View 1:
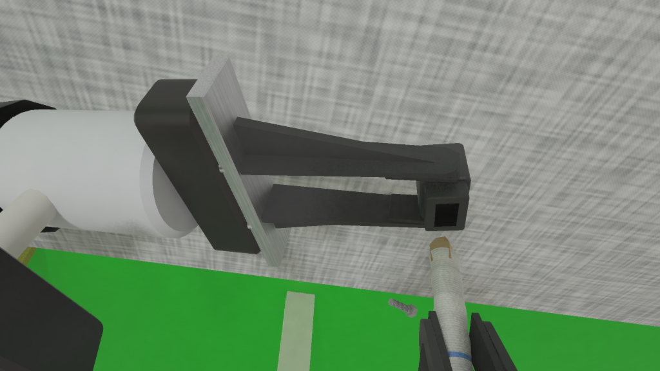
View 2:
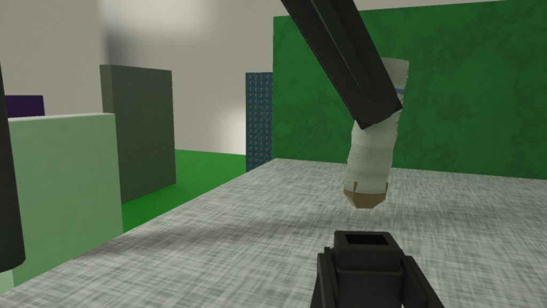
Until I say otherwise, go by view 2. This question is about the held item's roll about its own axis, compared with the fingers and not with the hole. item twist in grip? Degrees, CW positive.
-24°
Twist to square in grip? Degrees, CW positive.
+24°
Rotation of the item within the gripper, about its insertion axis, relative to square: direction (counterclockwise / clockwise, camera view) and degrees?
counterclockwise, 24°
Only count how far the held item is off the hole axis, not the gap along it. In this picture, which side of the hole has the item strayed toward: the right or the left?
It has strayed toward the left.
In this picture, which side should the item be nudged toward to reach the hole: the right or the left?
It should be nudged toward the right.
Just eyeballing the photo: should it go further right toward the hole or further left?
It should go further right.
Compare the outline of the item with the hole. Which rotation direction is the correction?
Clockwise
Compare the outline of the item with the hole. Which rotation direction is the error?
Counterclockwise
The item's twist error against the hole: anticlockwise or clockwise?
The twist error is anticlockwise.
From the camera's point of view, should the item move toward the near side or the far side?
Toward the far side.
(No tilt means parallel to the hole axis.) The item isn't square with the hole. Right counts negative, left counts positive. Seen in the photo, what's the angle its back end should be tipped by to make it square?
6°
